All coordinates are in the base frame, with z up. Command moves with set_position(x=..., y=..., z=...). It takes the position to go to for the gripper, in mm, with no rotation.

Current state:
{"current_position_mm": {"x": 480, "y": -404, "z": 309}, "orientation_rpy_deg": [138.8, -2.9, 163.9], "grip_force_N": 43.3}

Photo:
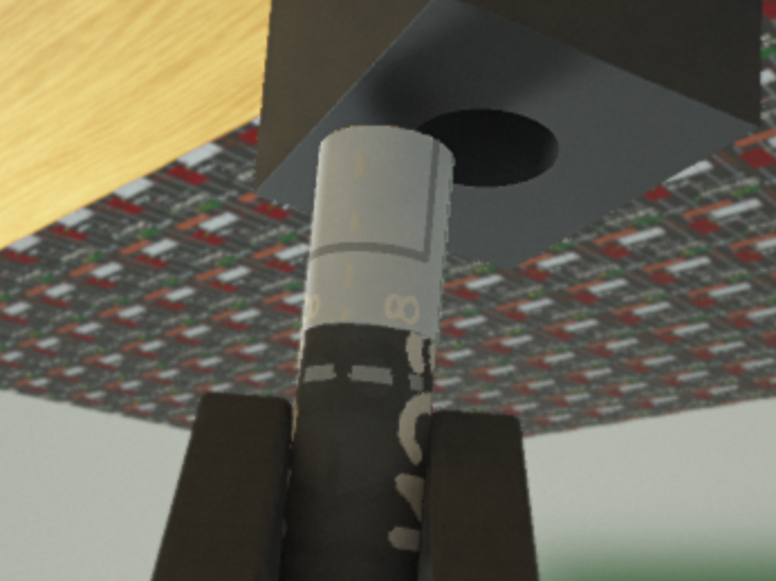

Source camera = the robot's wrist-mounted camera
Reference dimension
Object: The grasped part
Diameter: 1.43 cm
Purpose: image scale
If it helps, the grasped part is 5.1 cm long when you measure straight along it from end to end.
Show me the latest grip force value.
43.3 N

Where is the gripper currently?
{"x": 480, "y": -404, "z": 309}

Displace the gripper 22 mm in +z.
set_position(x=480, y=-404, z=331)
